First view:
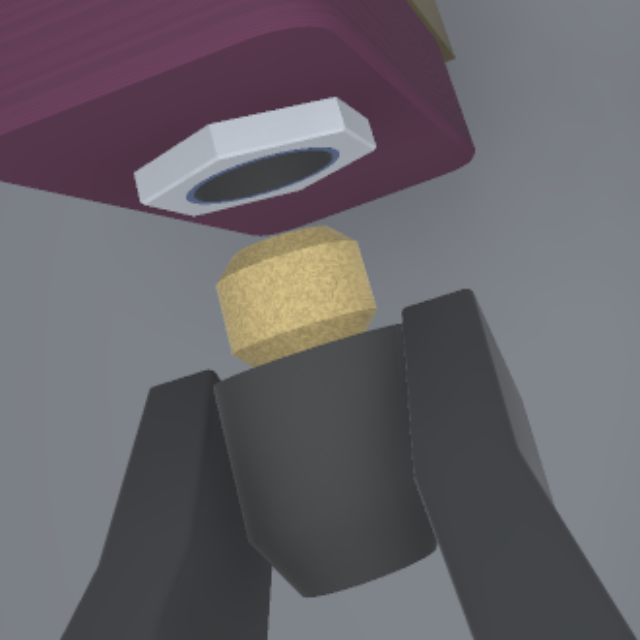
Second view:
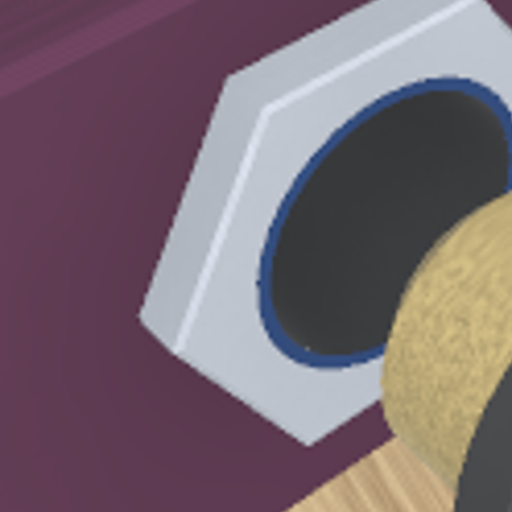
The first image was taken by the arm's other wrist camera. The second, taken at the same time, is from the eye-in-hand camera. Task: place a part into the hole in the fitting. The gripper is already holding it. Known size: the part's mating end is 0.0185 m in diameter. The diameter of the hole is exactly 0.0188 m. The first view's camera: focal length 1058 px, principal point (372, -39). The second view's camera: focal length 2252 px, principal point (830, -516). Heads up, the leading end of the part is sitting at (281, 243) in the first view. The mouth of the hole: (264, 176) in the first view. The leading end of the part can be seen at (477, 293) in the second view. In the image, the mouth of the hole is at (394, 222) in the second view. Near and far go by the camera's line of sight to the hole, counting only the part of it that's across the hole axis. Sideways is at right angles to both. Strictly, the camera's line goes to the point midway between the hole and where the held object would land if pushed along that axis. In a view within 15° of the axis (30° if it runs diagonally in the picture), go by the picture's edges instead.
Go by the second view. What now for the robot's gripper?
It's lined up and straight, so push it straight in.
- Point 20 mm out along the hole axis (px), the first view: (305, 331)
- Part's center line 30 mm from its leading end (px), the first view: (349, 494)
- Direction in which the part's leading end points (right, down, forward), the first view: [-0.29, -0.88, 0.38]
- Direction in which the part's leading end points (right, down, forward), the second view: [-0.71, -0.29, 0.64]
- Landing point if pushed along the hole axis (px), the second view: (394, 222)
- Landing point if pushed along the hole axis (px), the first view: (264, 176)
